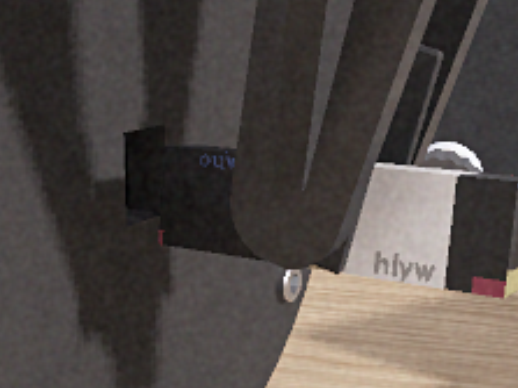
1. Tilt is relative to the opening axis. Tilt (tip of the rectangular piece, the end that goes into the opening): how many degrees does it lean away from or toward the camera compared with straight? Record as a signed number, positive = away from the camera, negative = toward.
-3°
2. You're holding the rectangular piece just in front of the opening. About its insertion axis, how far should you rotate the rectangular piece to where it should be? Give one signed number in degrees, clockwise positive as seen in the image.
-7°
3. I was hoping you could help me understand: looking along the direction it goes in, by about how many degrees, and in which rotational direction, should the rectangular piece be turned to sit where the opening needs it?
7° counterclockwise
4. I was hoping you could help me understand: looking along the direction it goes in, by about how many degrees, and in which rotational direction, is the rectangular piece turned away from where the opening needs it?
7° clockwise
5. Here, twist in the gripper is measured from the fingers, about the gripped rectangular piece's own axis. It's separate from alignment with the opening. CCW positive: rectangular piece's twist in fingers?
-11°
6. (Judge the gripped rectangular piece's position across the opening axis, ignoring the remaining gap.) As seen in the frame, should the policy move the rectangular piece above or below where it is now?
Above
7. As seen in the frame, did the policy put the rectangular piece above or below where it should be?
Below
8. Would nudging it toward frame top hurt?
No
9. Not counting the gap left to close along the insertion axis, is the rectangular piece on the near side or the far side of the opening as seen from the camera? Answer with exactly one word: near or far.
near
